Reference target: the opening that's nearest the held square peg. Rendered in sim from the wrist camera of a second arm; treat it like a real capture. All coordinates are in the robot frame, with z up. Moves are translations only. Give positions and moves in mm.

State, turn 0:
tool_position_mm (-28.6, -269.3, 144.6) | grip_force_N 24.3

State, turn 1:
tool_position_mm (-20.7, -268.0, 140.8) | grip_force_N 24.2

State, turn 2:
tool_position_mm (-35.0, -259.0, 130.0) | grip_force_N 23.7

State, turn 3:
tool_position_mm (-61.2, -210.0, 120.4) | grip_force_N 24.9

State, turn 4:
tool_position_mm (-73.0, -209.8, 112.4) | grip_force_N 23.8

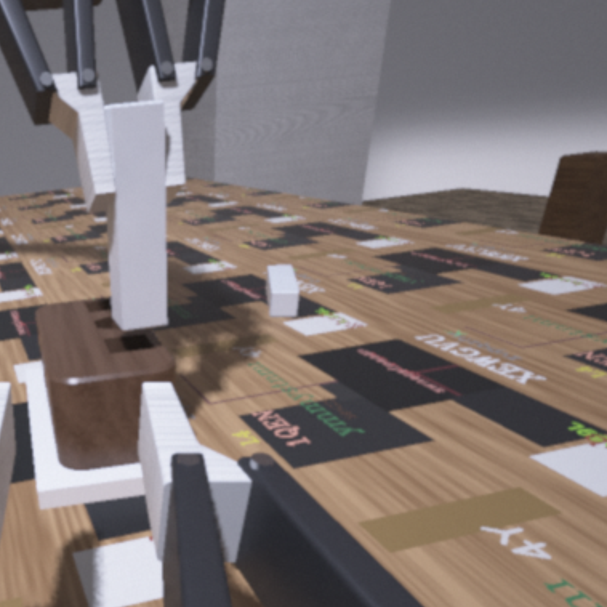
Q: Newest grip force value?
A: 23.8 N
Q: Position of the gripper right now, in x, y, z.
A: (-73.0, -209.8, 112.4)
